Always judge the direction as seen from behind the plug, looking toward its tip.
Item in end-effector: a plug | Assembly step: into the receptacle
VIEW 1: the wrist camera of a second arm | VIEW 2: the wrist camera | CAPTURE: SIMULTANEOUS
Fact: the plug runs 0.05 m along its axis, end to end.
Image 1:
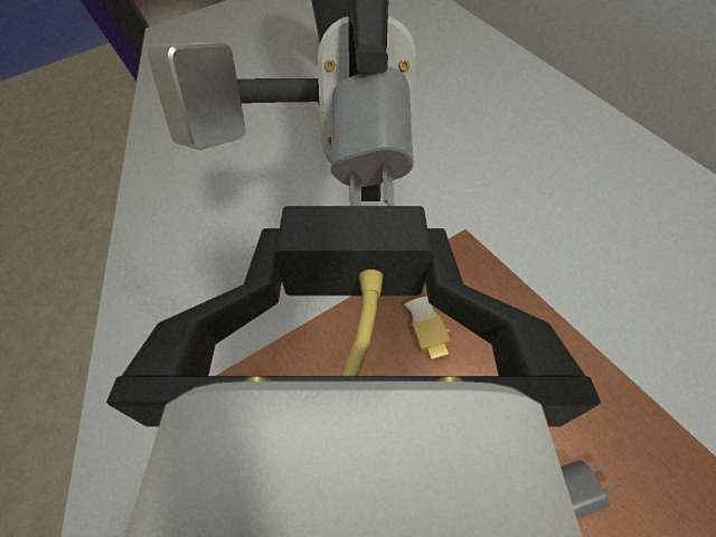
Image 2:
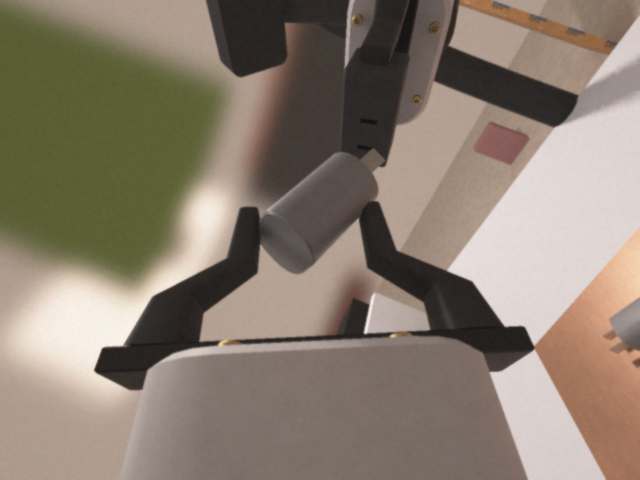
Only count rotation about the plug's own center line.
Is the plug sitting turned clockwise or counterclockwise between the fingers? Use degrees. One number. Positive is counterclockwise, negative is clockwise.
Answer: -26

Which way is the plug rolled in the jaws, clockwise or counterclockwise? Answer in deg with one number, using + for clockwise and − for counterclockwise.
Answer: 26

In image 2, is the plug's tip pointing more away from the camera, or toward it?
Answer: Away
